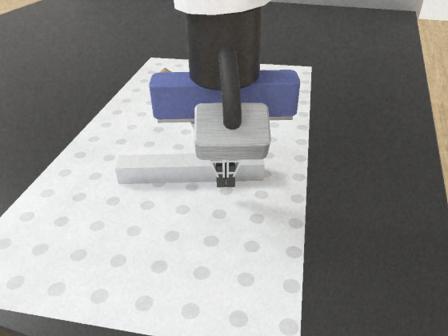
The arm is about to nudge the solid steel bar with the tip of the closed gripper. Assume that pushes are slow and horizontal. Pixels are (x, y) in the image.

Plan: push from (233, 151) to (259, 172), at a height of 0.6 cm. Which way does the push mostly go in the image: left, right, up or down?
right

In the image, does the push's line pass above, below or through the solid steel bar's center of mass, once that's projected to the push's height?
Above it

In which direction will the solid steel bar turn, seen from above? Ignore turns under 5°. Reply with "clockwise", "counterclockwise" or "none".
clockwise
